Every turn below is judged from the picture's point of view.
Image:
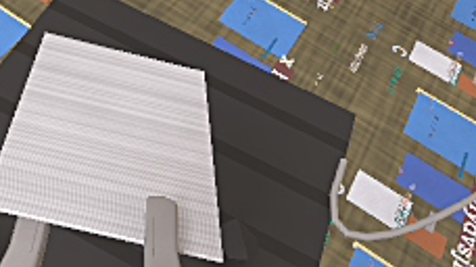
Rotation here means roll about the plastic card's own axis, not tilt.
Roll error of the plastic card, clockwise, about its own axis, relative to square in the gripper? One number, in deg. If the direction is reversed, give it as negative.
+13
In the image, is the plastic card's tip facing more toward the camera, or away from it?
Away
